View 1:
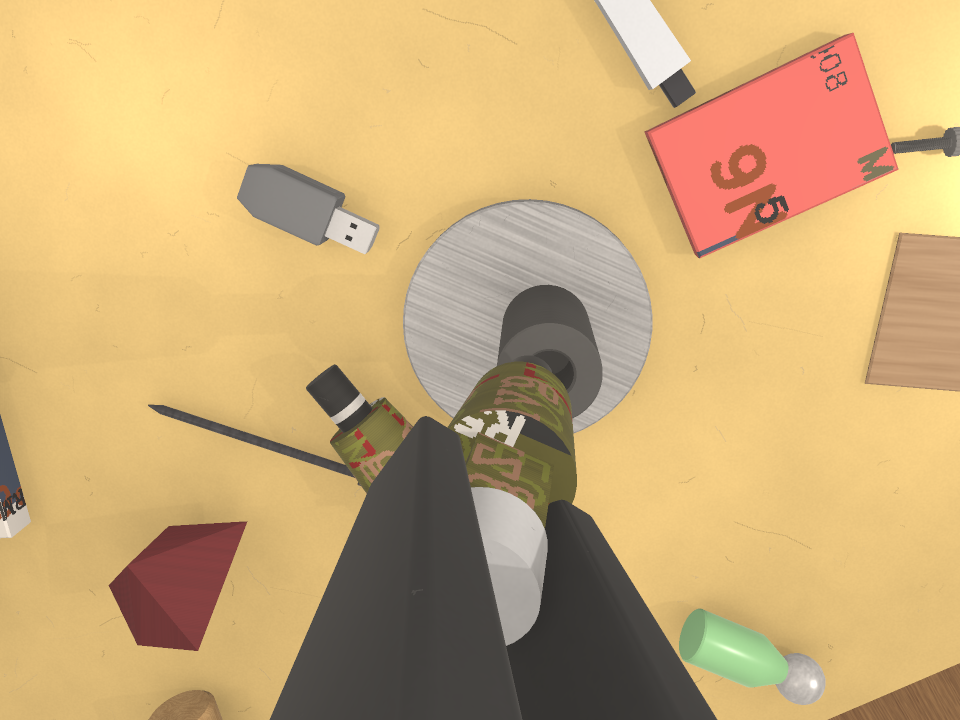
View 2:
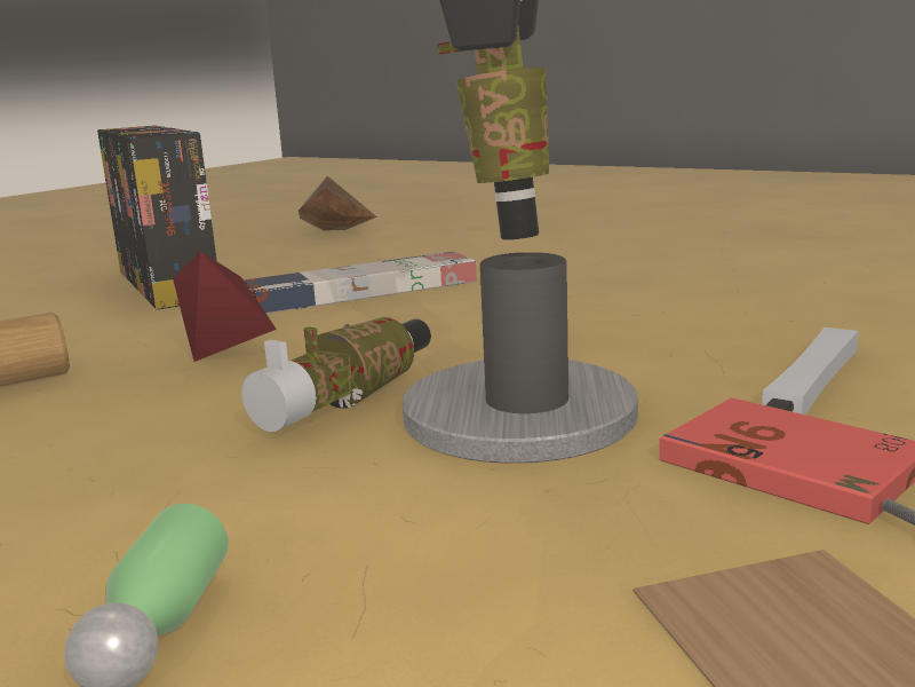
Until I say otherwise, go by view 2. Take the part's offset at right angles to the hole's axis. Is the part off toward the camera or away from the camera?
away from the camera
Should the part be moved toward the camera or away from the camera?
toward the camera
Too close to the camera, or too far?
Too far.
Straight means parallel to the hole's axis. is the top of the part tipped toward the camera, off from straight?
no
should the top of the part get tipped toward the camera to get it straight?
yes
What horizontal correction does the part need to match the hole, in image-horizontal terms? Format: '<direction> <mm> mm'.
right 0.6 mm
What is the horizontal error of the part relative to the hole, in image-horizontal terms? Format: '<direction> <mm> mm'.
left 0.6 mm
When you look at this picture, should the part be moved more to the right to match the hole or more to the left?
right
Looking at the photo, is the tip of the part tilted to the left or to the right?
To the right.
